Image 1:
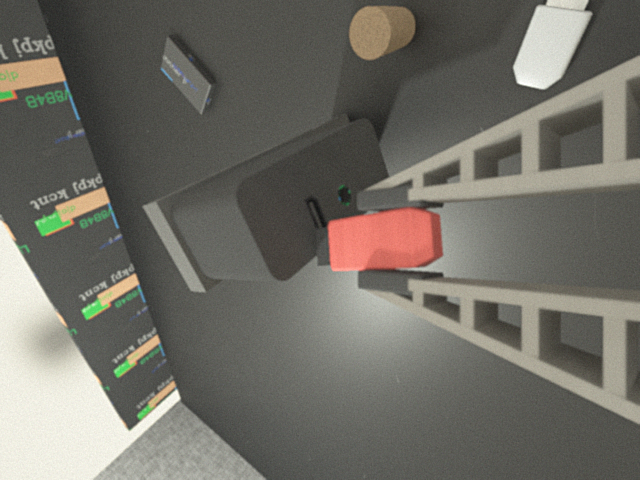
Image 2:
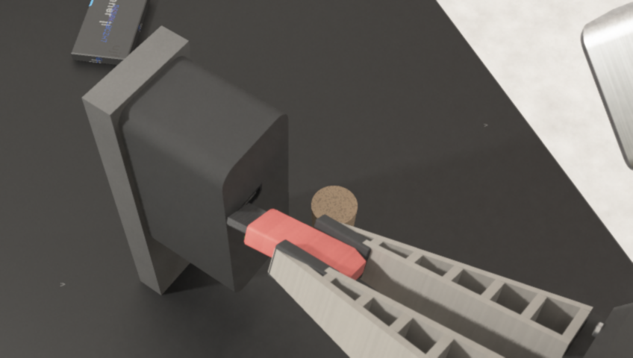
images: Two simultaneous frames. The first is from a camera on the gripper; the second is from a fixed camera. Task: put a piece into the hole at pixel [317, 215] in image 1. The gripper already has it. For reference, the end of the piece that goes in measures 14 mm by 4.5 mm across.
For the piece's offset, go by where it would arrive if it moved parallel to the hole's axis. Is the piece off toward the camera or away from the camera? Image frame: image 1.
toward the camera

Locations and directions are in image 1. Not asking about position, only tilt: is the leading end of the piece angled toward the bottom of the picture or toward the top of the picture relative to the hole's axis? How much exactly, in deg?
2 degrees down

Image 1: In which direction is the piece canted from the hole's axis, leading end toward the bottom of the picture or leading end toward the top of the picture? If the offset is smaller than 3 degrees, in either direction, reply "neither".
neither

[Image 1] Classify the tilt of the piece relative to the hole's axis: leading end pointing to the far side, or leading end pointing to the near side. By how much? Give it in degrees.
5 degrees to the far side

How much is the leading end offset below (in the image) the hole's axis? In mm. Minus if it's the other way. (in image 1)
12.5

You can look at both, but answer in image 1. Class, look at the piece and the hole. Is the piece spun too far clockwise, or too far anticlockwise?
clockwise

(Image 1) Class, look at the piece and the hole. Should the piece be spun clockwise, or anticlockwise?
anticlockwise

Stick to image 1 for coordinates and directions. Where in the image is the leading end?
[320, 247]

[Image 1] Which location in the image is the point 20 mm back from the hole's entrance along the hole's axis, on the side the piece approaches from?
[358, 209]

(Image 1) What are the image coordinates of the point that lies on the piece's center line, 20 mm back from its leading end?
[359, 243]

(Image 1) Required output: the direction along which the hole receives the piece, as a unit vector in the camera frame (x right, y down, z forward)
[-0.73, 0.05, 0.68]

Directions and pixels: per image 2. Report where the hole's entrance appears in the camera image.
[248, 203]

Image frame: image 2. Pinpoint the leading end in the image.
[237, 214]

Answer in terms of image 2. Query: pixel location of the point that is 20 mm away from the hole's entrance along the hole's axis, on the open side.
[292, 230]

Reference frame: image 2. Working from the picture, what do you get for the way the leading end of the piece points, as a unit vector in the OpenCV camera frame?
[-0.86, -0.40, 0.32]

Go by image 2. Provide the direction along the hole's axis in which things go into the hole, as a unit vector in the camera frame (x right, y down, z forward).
[-0.82, -0.49, 0.30]

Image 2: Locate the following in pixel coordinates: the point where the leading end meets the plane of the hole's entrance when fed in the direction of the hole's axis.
[230, 210]

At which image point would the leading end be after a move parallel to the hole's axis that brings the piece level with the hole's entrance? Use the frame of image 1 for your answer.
[315, 247]
